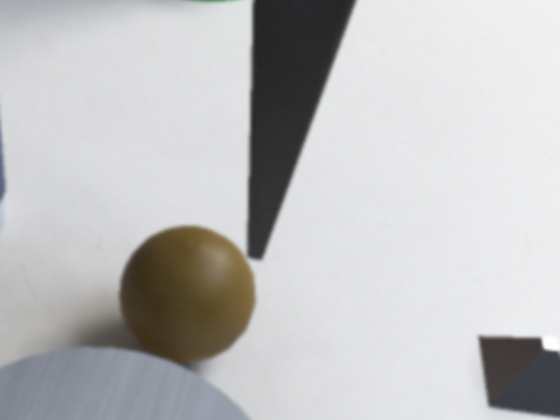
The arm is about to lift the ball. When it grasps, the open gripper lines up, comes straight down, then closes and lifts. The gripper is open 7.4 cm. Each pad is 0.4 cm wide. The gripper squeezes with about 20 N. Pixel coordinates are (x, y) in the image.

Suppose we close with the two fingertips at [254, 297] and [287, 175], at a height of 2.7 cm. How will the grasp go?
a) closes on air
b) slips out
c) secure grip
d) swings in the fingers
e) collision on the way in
e
